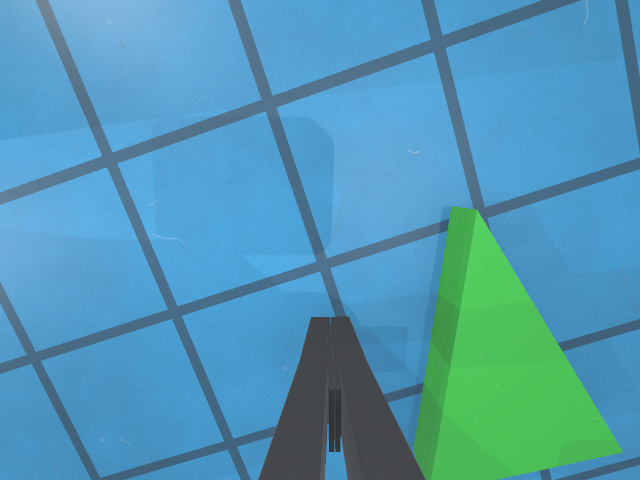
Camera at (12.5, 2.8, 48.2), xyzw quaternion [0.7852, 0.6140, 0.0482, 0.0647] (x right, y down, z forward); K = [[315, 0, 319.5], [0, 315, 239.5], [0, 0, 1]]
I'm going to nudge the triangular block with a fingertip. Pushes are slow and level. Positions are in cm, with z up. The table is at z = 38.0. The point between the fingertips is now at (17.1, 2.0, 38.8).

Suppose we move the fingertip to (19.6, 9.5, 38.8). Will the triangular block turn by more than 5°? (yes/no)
yes

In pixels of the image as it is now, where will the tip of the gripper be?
(577, 357)
